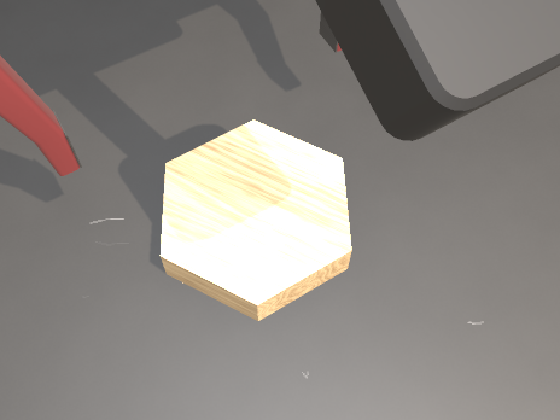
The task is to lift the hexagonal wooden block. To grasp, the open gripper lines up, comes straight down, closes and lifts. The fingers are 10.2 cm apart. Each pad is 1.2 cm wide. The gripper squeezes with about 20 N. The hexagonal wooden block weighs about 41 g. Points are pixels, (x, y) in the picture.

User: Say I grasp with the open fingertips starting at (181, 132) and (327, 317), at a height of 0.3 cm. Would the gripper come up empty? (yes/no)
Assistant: no
